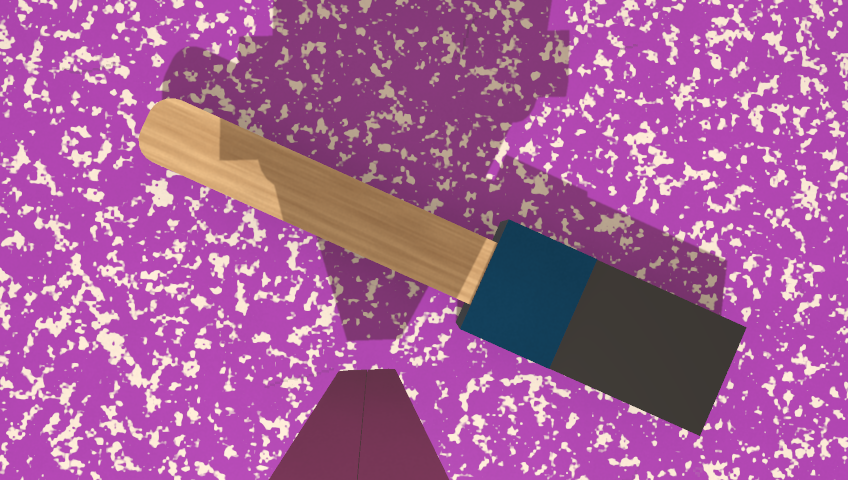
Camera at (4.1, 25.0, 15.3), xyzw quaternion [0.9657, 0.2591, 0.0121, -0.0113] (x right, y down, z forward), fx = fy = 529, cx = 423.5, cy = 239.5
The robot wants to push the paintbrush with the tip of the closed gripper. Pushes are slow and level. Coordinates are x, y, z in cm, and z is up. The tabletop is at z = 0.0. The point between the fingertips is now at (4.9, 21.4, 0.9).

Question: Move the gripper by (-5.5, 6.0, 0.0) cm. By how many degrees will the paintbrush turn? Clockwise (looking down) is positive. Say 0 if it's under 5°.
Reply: 23

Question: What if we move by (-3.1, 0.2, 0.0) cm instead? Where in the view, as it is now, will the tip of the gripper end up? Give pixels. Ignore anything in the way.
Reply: (271, 314)
